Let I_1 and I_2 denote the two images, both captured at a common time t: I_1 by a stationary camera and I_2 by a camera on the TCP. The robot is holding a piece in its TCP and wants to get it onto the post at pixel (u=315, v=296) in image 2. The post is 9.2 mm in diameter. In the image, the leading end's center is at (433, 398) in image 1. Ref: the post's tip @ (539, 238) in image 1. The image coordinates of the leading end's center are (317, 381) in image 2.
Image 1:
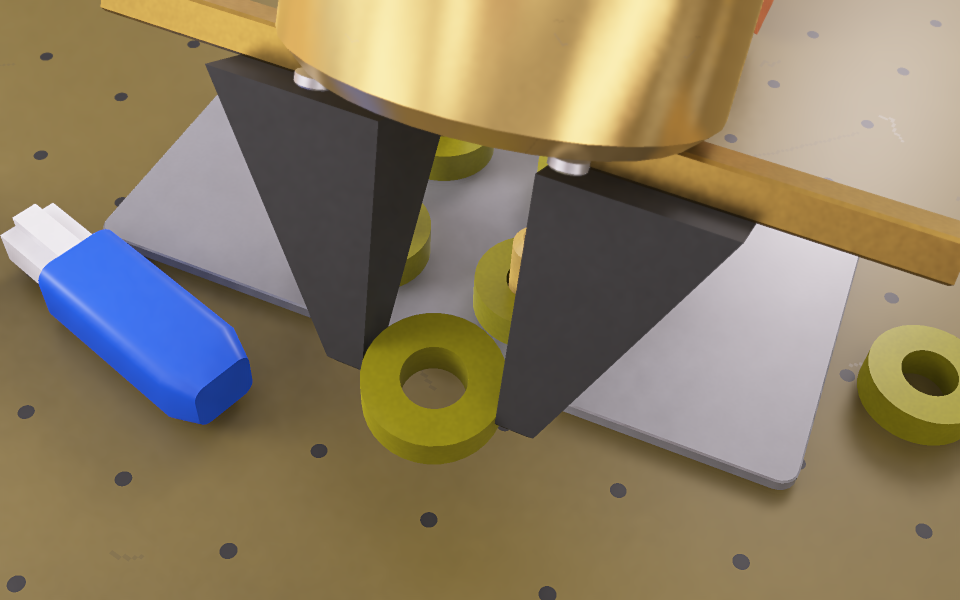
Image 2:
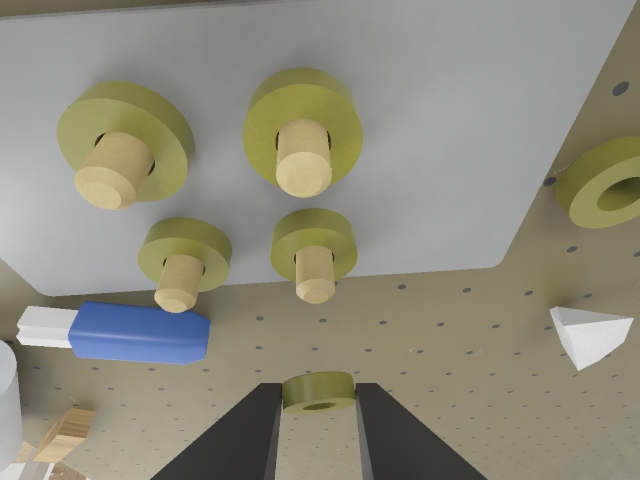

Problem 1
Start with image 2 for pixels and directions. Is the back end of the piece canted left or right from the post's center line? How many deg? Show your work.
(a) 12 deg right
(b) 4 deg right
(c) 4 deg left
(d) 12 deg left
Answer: Leading end at (317, 381)
10 mm back along its center line: (321, 417)
If it were straight, that would be at (318, 416)
The difference has a component of 2.5 px right
At about 3.44 px/mm, that's 2.5 / 3.44 = 0.7 mm
Its back end leans asin(0.7 / 10) = 4° that way, so its leading end points left
Answer: b
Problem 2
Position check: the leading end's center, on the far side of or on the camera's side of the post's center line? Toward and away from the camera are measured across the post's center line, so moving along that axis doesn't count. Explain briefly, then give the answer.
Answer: Image 2: leading end at (317, 381), post at (315, 296)
Image 1: leading end at (433, 398), post at (539, 238)
Let g be the gap along the axis, d the offset away from image 2's camera, and s the offset to the right in image 2
s ≈ -0.6 mm
In image 2 it looks 25.6 mm out along the axis: 0.83 g + 0.56 d = 25.6
In image 1 it looks -26.4 mm out along the axis: 0.68 g - 0.7 d - 0.22 s = -26.4
Solving: g = 3.2 mm, d = 41.0 mm
Answer: Far side
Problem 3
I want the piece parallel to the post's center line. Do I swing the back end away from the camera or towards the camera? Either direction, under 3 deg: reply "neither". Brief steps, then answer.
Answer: If it were straight, the piece would be seen about 69° from end-on
It's seen about 78° from end-on
Its back end leans 78 - 69 = 9° away from the camera, so its leading end points towards the camera
Answer: Towards
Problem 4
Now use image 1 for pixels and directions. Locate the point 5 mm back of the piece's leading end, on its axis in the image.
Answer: (434, 383)
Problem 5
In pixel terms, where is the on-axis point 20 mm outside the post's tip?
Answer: (550, 155)
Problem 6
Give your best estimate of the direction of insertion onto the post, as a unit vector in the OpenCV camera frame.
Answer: [-0.05, 0.64, 0.77]
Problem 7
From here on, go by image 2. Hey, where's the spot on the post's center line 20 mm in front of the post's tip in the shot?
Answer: (319, 385)
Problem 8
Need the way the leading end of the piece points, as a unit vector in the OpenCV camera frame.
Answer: [-0.12, -0.81, 0.57]
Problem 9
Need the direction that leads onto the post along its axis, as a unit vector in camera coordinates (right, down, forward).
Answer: [-0.04, -0.72, 0.69]
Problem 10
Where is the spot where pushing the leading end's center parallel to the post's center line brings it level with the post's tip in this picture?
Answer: (316, 370)
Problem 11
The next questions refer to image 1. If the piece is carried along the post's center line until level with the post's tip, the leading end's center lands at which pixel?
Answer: (433, 410)
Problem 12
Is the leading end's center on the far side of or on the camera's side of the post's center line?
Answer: Camera's side
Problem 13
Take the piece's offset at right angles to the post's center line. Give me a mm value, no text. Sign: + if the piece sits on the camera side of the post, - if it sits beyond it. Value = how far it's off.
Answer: 38.4
